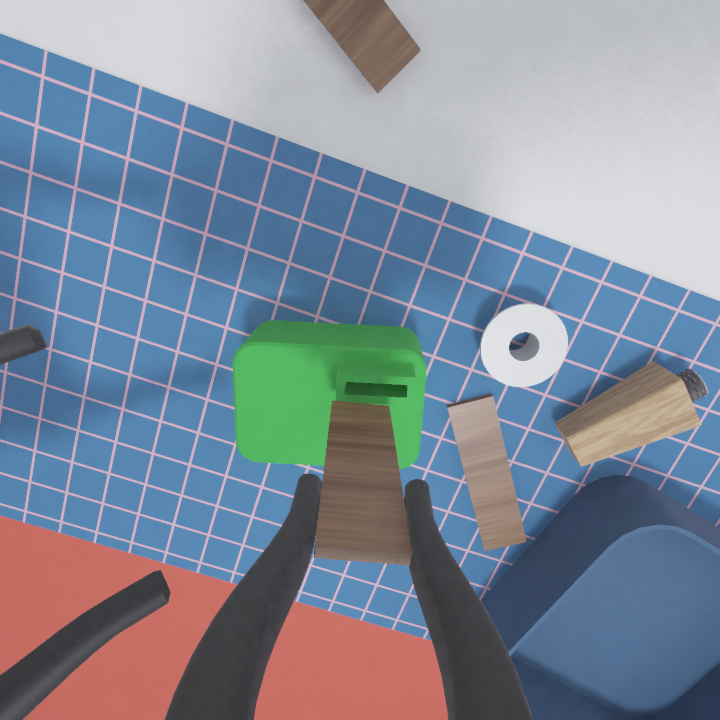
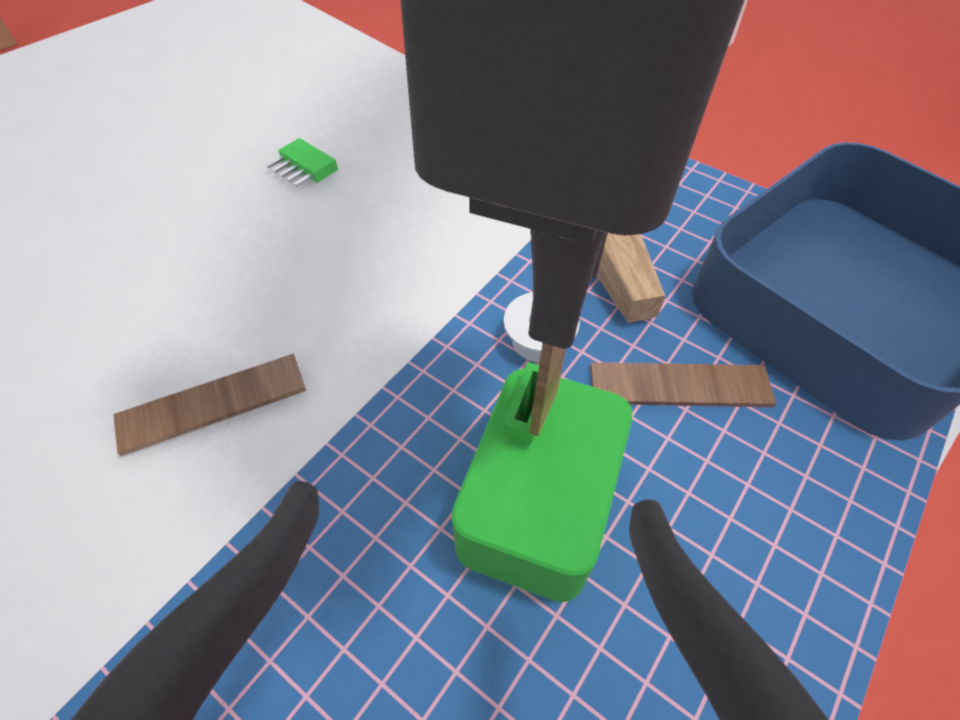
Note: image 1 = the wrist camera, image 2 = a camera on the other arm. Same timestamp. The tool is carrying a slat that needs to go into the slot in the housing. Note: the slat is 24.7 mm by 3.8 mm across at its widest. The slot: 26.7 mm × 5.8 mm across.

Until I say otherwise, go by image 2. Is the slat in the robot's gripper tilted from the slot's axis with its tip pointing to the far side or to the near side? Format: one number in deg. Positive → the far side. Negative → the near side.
-2
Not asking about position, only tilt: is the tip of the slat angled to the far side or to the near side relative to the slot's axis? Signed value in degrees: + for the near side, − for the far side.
2
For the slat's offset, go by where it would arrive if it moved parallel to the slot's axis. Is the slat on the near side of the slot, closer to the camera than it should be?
Yes
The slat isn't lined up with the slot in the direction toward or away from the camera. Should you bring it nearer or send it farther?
Farther
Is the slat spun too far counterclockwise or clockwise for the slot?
Clockwise
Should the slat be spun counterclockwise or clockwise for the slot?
Counterclockwise
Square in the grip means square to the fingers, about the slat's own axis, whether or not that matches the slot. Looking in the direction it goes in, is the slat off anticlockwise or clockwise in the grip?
clockwise
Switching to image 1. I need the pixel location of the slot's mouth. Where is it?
(375, 389)
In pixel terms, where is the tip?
(360, 406)
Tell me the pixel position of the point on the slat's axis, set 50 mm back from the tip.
(361, 465)
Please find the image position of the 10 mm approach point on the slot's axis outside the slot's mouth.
(375, 398)
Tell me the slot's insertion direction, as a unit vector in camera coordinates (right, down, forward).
[0.02, -0.32, 0.95]
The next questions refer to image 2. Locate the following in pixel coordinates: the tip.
(543, 412)
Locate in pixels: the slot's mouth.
(530, 396)
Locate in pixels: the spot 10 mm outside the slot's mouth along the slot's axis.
(531, 383)
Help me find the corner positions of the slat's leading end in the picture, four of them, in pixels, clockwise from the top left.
(549, 389), (557, 392), (537, 437), (529, 433)
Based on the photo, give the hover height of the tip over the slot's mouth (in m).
0.0007 m
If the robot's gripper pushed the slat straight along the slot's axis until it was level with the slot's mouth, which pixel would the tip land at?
(543, 413)
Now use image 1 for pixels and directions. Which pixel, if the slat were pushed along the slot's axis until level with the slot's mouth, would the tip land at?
(360, 406)
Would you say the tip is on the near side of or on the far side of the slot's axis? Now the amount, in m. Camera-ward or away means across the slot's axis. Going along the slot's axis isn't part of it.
far side, 0.0080 m
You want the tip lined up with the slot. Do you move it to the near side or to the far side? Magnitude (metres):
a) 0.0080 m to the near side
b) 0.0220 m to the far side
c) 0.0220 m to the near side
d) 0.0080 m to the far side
a
